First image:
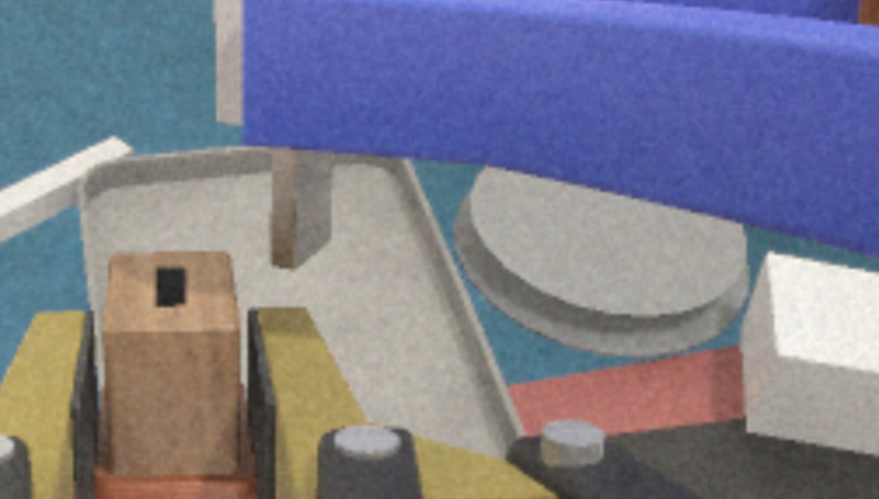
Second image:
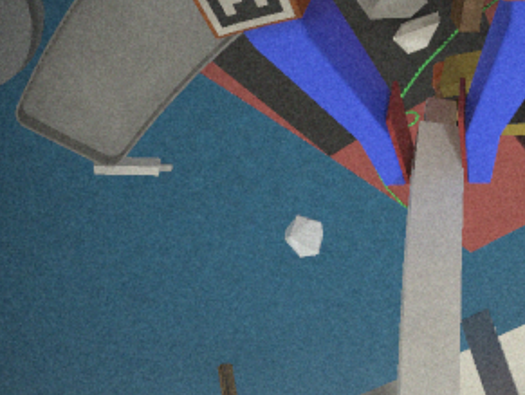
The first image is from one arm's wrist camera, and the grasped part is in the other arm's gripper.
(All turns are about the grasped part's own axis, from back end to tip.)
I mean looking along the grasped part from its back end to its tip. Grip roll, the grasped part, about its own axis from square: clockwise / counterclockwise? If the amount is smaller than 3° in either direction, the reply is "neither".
clockwise
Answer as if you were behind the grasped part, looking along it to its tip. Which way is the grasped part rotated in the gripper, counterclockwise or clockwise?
clockwise
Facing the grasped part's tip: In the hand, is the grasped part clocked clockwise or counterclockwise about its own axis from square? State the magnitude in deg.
counterclockwise, 16°
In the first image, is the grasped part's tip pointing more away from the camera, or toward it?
away
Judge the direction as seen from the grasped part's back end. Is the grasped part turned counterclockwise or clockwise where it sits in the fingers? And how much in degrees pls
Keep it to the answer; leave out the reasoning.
clockwise, 16°
